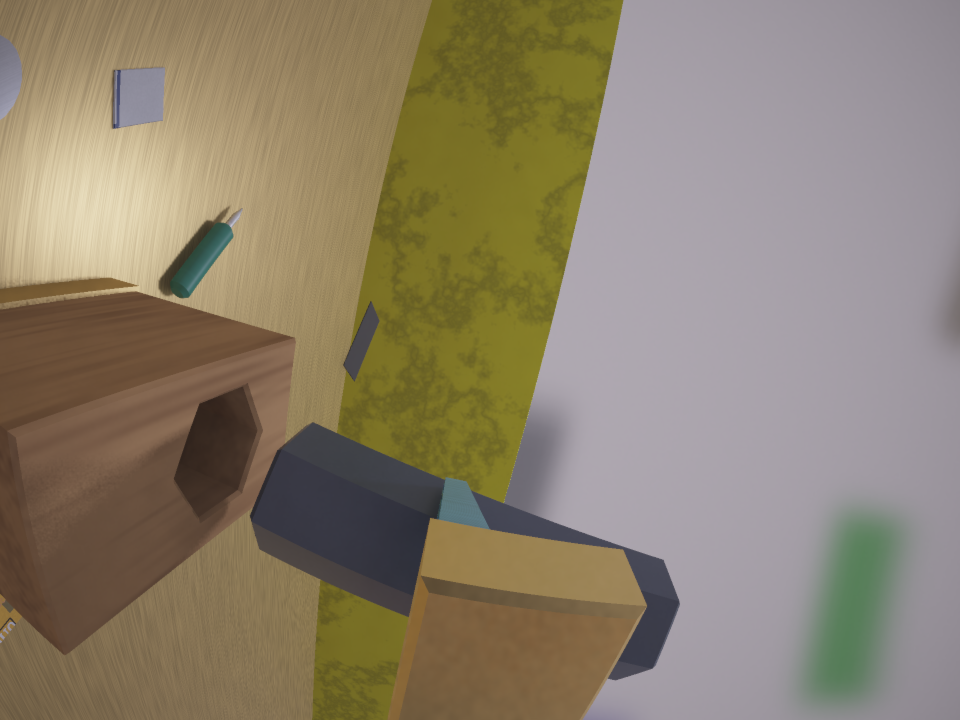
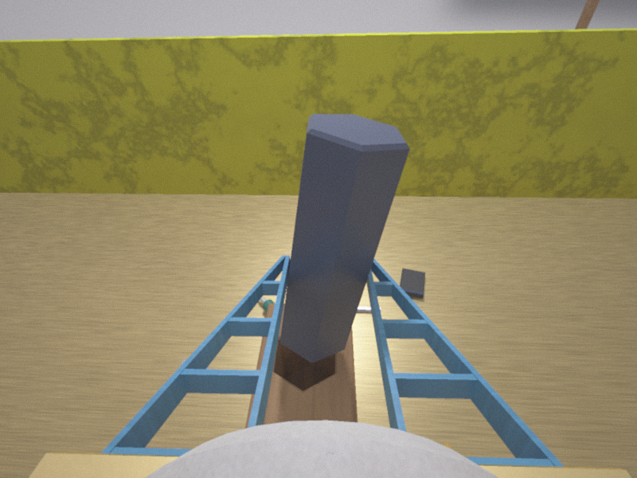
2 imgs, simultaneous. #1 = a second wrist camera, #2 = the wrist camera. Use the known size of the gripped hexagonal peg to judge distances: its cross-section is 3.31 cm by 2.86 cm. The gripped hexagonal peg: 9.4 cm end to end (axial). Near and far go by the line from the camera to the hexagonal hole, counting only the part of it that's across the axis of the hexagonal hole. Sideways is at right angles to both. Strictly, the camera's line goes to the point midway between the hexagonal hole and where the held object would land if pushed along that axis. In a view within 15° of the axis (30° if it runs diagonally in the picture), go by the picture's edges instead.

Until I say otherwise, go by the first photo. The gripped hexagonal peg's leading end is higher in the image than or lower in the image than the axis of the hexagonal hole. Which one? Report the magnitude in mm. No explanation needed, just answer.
1.5 mm lower

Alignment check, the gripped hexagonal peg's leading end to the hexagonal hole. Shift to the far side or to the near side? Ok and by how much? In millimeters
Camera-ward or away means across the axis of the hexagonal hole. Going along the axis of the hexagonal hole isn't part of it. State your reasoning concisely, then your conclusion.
The first photo: leading end at (280, 484), hexagonal hole at (222, 453)
The second photo: leading end at (312, 332), hexagonal hole at (305, 355)
Let g be the gap along the axis, d the offset away from the first photo's camera, and s the offset downward in the first photo
s ≈ 1.5 mm
In the first photo it looks 15.2 mm out along the axis: 0.84 g + 0.54 d = 15.2
In the second photo it looks 4.2 mm across the axis (right is positive): 0.67 d + 0.74 s = 4.2
Solving: g = 15.1 mm, d = 4.6 mm
Answer: 4.6 mm to the near side

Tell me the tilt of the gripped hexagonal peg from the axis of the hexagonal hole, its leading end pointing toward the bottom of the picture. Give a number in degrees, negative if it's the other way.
-5

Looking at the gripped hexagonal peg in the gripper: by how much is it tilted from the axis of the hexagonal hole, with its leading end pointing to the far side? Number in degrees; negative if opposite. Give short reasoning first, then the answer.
If it were straight, the gripped hexagonal peg would be seen about 65° from end-on
It's seen about 75° from end-on
Its rear end leans 75 - 65 = 10° to the far side, so its leading end points to the near side
Answer: -10
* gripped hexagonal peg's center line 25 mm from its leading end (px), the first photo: (378, 529)
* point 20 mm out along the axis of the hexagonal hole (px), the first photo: (293, 482)
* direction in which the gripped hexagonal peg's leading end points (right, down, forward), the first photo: [-0.92, -0.38, 0.00]
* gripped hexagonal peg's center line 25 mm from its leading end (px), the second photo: (320, 294)
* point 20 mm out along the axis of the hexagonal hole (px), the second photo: (303, 331)
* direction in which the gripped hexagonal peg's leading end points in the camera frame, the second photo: [-0.14, 0.81, 0.57]
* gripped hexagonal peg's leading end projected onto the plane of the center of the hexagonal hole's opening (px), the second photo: (313, 349)
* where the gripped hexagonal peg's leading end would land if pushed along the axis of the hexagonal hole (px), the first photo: (229, 462)
